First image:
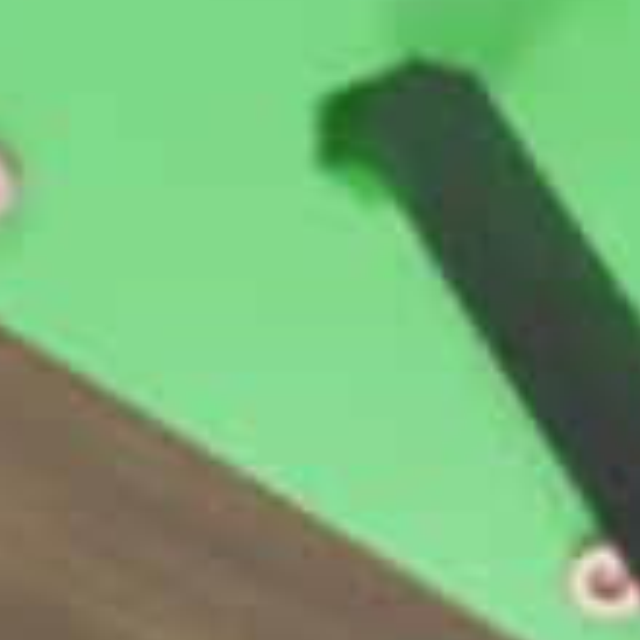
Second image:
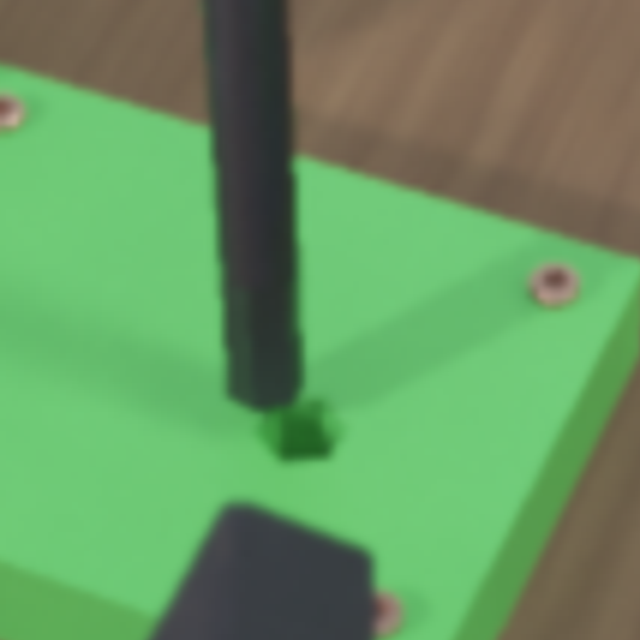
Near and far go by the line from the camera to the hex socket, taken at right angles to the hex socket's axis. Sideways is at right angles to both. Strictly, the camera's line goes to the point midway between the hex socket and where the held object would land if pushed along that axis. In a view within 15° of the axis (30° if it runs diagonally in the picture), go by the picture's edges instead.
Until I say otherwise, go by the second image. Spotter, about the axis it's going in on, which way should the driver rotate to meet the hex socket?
Clockwise
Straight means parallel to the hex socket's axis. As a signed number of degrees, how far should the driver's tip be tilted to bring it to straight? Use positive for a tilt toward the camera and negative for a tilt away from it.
-21.9°
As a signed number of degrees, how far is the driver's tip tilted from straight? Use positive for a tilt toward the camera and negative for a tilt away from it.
+21.9°
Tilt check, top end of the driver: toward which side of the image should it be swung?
Left
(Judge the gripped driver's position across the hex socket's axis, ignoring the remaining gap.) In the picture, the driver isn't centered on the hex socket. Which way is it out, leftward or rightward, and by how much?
Leftward, 2.4 mm
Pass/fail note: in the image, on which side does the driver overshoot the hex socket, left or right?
Left
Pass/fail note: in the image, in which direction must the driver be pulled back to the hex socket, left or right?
Right
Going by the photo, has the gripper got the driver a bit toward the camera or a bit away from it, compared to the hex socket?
A bit away from the camera, 1.7 mm.
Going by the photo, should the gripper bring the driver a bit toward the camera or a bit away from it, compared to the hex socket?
A bit toward the camera, 1.7 mm.
